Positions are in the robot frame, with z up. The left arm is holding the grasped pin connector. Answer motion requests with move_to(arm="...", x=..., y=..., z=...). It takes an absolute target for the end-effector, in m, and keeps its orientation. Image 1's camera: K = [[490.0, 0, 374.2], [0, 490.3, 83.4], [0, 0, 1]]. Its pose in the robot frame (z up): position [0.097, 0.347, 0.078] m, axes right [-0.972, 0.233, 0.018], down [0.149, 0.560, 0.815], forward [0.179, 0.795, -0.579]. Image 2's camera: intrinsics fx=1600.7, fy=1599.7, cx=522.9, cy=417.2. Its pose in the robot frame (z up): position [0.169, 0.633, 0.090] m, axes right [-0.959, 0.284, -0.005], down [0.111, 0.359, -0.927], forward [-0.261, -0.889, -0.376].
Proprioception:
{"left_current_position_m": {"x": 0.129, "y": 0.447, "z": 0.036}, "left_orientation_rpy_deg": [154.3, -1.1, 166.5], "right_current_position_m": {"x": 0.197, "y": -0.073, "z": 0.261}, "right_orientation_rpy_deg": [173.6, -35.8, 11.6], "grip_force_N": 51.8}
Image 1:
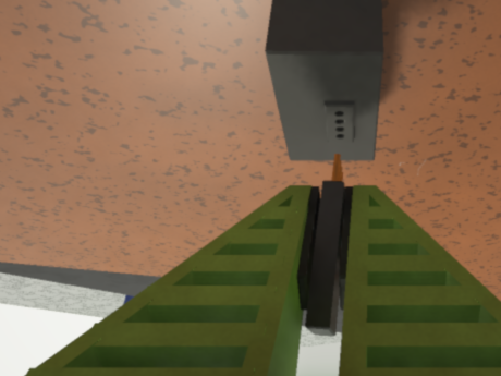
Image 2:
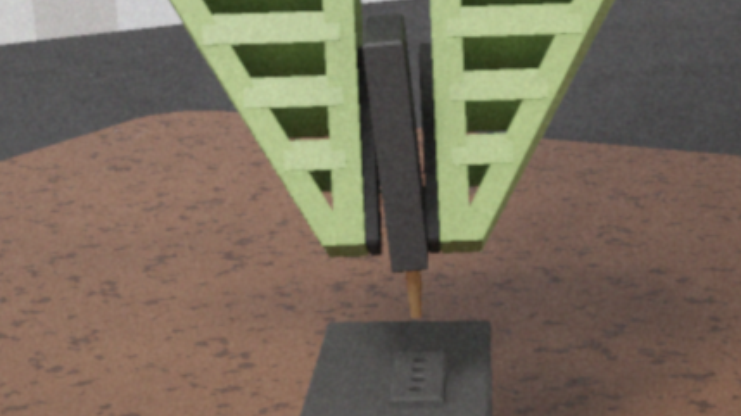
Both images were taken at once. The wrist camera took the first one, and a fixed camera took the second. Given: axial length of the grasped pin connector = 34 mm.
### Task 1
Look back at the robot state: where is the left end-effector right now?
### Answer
{"x": 0.129, "y": 0.447, "z": 0.036}
